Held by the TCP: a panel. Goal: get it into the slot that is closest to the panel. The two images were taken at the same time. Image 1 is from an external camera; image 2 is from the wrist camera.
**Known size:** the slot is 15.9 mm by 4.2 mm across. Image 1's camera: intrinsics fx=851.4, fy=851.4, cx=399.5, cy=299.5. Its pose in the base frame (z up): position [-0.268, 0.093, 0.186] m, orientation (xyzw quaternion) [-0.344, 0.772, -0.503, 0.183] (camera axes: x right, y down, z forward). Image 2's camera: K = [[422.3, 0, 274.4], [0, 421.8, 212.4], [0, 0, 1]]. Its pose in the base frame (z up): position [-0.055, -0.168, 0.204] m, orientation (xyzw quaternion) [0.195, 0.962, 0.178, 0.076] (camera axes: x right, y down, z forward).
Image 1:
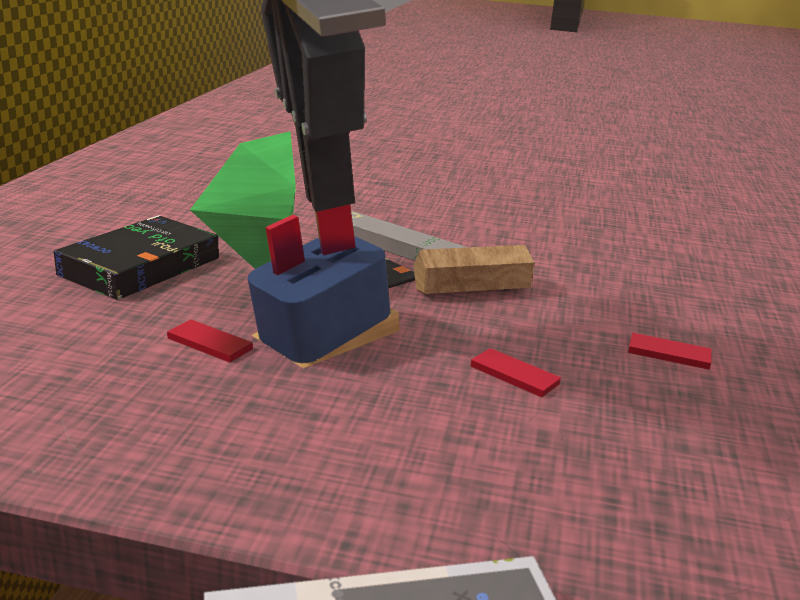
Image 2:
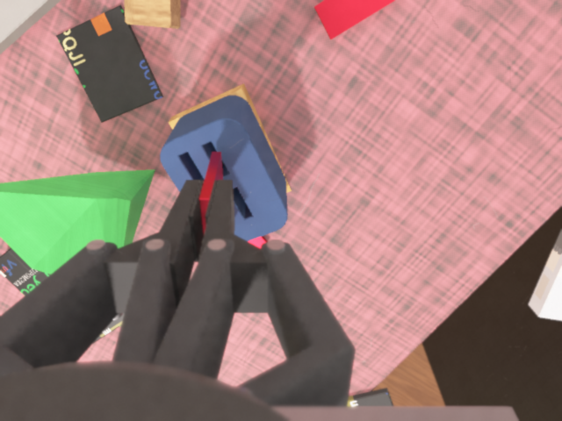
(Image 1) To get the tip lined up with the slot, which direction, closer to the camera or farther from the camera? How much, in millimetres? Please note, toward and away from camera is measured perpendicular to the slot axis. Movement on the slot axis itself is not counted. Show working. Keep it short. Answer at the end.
Image 1: tip at (338, 250), slot at (343, 253)
Image 2: tip at (218, 168), slot at (215, 160)
Let g be the gap along the axis, d the offset away from image 1's camera, and s the offset to the right in image 1
s ≈ -2.0 mm
In image 1 it looks 2.0 mm out along the axis: 0.87 g + 0.49 d = 2.0
In image 2 it looks 1.7 mm across the axis (right is positive): -1.0 d - 0.09 s = 1.7
Solving: g = 3.2 mm, d = -1.5 mm
Answer: farther, 1.5 mm
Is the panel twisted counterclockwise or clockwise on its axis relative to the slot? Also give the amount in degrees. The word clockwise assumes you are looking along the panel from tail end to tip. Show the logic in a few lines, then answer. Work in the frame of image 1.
Across its tip, its midline runs from (322, 254) to (354, 246)
Matched to the slot, that would run from (325, 257) to (351, 243)
So it's rolled about 24° clockwise
Answer: clockwise, 24°
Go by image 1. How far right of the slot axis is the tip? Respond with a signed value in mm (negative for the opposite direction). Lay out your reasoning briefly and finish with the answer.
Tip at (338, 250), slot at (343, 253)
Gap along the axis ≈ 3.1 mm
Pushed straight in, it lands at (339, 256)
Its miss has a component of 4.4 px left
Scale that way ≈ 2.24 px/mm
Offset = 4.4 / 2.24 = 2.0 mm
Answer: -2.0
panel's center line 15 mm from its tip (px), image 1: (334, 220)
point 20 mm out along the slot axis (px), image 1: (338, 214)
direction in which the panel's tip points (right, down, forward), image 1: [0.08, 0.83, 0.55]
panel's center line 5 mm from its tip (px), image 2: (216, 174)
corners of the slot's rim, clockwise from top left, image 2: (201, 145), (211, 141), (229, 174), (220, 178)
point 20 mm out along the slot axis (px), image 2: (209, 183)
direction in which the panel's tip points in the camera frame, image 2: [-0.01, -0.54, 0.84]
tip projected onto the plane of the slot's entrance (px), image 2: (218, 165)
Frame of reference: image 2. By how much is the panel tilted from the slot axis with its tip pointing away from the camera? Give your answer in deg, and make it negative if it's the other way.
-1
